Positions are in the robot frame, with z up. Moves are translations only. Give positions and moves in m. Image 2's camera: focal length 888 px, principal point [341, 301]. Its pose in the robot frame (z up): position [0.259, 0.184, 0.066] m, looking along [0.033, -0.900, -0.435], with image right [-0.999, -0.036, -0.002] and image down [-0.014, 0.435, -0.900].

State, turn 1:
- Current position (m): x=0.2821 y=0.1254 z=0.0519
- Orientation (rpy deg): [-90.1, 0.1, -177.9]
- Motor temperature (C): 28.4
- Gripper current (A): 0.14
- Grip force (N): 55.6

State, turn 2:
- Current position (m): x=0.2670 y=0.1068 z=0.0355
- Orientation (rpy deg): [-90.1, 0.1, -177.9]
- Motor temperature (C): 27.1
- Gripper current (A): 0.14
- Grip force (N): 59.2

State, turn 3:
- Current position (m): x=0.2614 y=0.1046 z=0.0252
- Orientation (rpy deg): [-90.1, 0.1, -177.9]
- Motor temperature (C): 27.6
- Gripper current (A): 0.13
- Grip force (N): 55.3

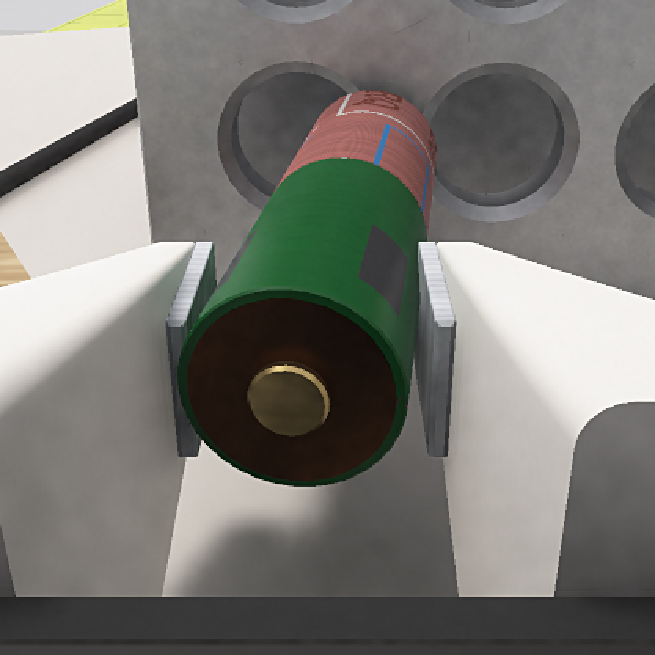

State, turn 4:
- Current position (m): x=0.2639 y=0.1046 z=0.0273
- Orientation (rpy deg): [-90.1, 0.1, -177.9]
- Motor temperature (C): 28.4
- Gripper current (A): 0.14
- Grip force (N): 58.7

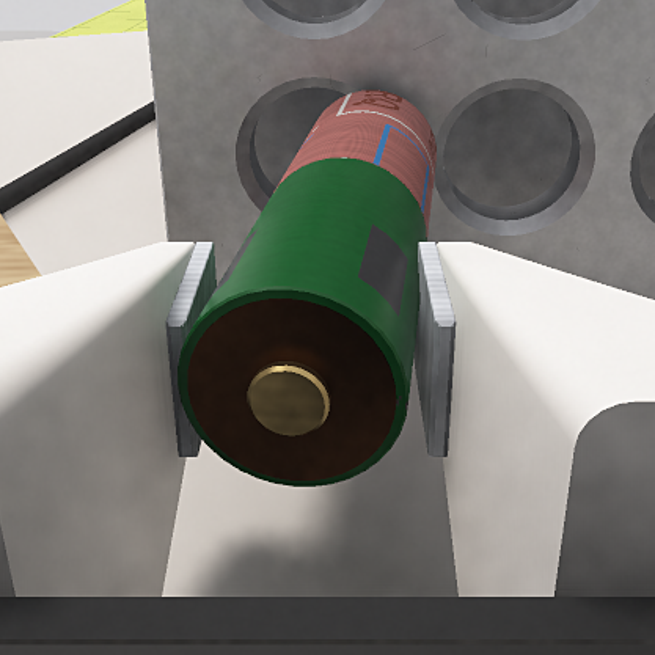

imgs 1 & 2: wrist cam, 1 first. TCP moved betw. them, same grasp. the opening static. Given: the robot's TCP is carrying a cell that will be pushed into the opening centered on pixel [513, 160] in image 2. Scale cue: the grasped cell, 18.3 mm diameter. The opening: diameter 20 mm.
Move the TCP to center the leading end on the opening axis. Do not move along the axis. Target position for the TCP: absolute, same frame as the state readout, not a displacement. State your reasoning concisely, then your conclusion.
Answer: Now at x=0.2639 y=0.1046 z=0.0273
Move by x=-0.0205 y=0.0000 z=-0.0017
x: 0.2639 - 0.0205 = 0.2434
y: 0.1046 + 0.0000 = 0.1046
z: 0.0273 - 0.0017 = 0.0256
Answer: x=0.2434 y=0.1046 z=0.0256
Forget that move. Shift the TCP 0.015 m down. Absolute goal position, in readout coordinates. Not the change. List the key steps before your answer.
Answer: Now at x=0.2639 y=0.1046 z=0.0273
Move by x=0.0000 y=0.0000 z=-0.0150
x: 0.2639 + 0.0000 = 0.2639
y: 0.1046 + 0.0000 = 0.1046
z: 0.0273 - 0.0150 = 0.0123
Answer: x=0.2639 y=0.1046 z=0.0123
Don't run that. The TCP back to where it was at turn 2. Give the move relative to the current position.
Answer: x=0.0031 y=0.0022 z=0.0082
